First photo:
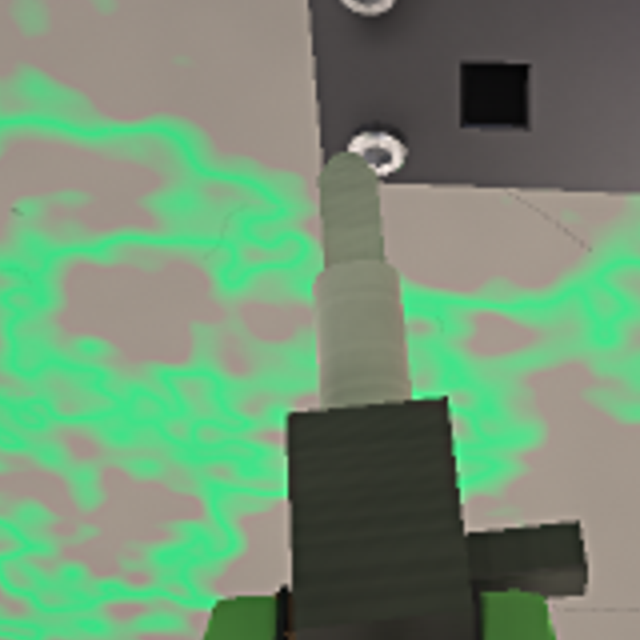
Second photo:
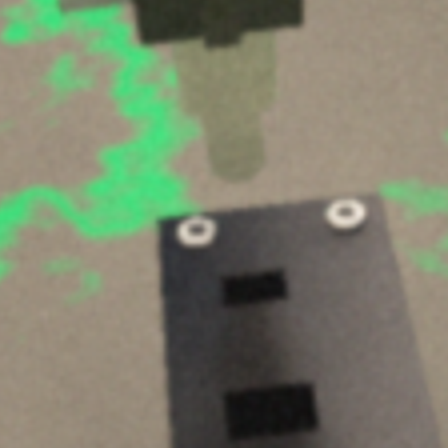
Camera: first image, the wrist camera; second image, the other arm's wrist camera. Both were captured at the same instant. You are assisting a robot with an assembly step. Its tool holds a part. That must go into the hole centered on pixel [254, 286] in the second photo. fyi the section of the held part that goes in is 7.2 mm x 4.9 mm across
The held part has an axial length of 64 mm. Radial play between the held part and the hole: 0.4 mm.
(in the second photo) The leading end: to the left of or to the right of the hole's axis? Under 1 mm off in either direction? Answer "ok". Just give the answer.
ok
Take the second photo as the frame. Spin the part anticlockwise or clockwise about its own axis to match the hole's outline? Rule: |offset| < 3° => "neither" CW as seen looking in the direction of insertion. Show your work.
Across its leading end, its midline runs from (228, 178) to (250, 175)
Matched to the hole, that would run from (228, 178) to (250, 175)
So it's rolled about 0°
Answer: neither
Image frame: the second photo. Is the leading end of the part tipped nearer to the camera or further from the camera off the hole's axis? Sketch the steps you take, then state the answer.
If it were straight, the part would be seen about 52° from end-on
It's seen about 41° from end-on
Its tail end leans 52 - 41 = 11° nearer to the camera, so its leading end points further from the camera
Answer: further
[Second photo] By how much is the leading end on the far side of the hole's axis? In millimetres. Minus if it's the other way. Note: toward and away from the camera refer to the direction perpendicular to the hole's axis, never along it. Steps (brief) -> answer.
The second photo: leading end at (239, 176), hole at (254, 286)
The first photo: leading end at (346, 163), hole at (495, 96)
Let g be the gap along the axis, d the offset away from the second photo's camera, and s the offset to the right in the second photo
s ≈ -0.5 mm
In the second photo it looks 14.8 mm out along the axis: 0.73 g + 0.68 d = 14.8
In the first photo it looks -12.5 mm across the axis (right is positive): -1.0 d - 0.04 s = -12.5
Solving: g = 8.6 mm, d = 12.5 mm
Answer: +12.5
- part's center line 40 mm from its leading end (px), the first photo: (381, 592)
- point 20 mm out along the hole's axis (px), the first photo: (481, 272)
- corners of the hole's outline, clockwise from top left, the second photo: (222, 275), (282, 268), (287, 297), (225, 305)
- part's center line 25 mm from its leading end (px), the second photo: (222, 39)
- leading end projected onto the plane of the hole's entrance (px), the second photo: (244, 225)
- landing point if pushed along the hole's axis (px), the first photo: (357, 93)
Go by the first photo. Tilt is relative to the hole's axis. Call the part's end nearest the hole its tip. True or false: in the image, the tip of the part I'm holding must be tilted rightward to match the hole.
True
